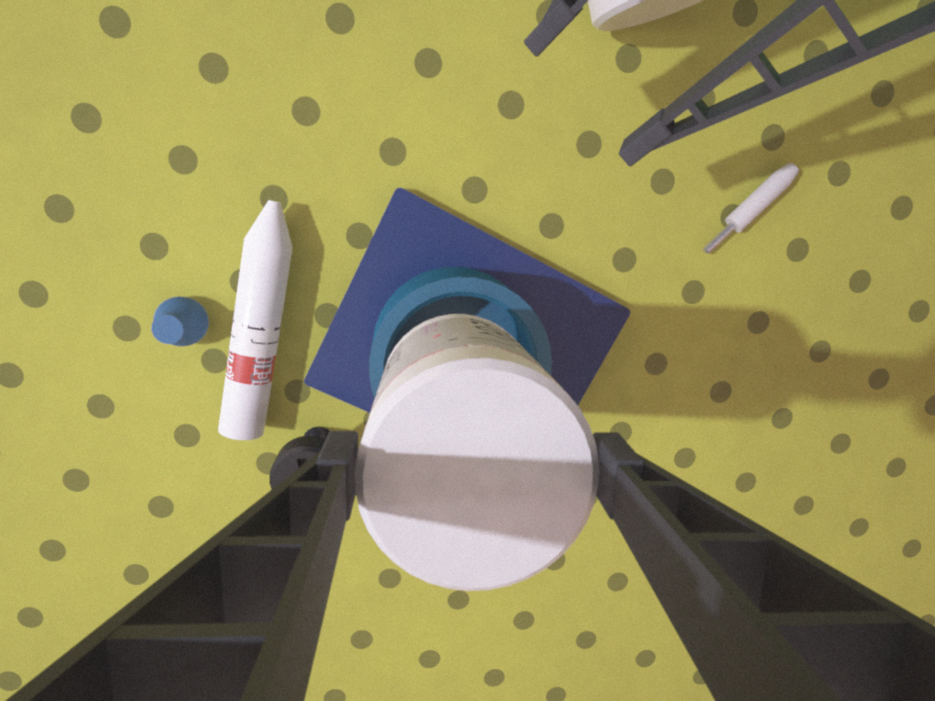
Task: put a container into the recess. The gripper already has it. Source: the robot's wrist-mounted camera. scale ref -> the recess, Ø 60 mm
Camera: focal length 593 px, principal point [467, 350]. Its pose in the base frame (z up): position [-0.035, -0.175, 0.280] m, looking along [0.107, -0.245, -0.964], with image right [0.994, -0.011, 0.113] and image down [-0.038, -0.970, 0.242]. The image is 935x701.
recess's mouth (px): [461, 368]
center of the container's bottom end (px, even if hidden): [457, 387]
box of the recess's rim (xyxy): [388, 296, 533, 437]
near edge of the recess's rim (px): [438, 300]
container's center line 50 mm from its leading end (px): [466, 428]
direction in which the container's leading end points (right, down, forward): [-0.07, -0.17, 0.98]
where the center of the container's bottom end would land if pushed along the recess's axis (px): [451, 368]

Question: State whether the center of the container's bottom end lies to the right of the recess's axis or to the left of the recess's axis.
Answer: left

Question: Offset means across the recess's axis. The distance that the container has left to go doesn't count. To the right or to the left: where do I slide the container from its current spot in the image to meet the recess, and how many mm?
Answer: To the right, 4.0 mm

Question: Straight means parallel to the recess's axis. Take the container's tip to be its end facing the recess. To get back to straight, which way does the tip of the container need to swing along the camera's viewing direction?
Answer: Toward the camera

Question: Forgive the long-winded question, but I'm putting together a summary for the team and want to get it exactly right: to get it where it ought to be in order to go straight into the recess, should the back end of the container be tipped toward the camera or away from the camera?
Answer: Away

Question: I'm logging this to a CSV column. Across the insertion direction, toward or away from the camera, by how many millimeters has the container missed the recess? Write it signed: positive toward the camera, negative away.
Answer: 1.6

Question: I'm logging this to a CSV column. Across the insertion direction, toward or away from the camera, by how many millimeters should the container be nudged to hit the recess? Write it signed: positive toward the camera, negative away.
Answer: -1.6

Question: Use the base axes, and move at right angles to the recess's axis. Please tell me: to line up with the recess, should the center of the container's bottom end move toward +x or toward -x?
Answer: +x

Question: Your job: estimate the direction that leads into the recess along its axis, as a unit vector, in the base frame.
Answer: [0.00, 0.00, -1.00]

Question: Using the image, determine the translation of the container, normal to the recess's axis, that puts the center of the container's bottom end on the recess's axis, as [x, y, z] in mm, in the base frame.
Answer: [4.3, -0.3, 0.0]
